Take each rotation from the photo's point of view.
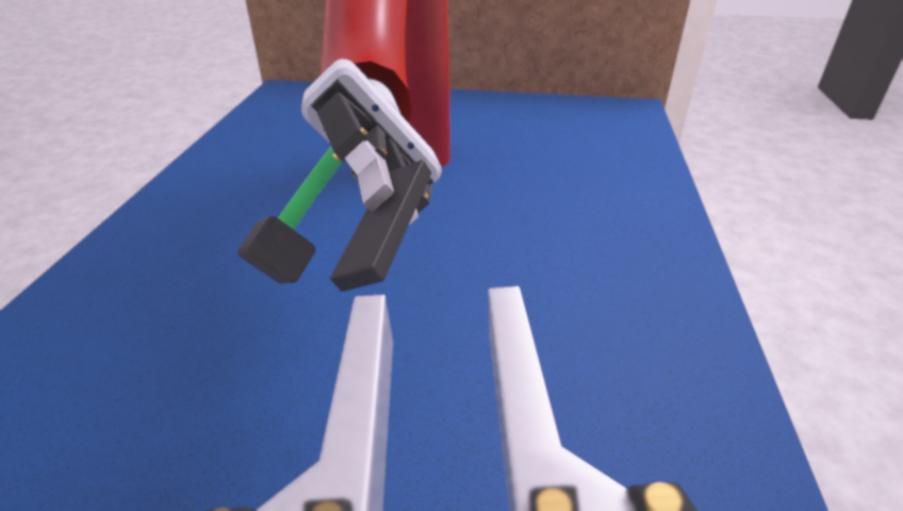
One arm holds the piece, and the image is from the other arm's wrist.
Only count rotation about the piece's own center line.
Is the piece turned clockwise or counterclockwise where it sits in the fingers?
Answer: clockwise

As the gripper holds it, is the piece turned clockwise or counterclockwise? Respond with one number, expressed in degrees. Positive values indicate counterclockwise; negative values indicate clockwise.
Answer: -9
